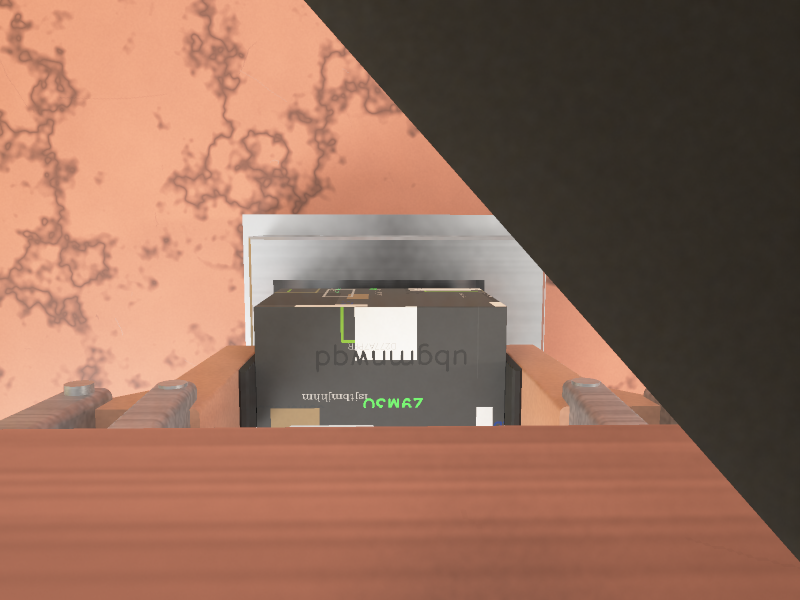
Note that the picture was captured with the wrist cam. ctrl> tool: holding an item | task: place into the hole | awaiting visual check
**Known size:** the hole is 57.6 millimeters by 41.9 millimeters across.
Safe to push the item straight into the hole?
Yes. It's lined up and straight, so push it straight in.
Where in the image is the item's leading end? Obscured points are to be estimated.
(380, 357)
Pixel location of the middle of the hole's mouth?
(379, 355)
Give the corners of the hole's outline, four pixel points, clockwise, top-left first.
(273, 279), (484, 279), (482, 428), (276, 429)
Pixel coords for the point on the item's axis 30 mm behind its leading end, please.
(381, 384)
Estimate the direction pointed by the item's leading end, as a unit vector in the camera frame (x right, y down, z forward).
[-0.03, -0.12, 0.99]
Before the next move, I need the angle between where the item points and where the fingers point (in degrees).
0 deg
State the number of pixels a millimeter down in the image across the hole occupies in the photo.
3.6
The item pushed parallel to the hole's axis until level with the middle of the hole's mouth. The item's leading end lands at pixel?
(380, 355)
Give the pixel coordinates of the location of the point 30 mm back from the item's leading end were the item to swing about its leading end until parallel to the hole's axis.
(380, 384)
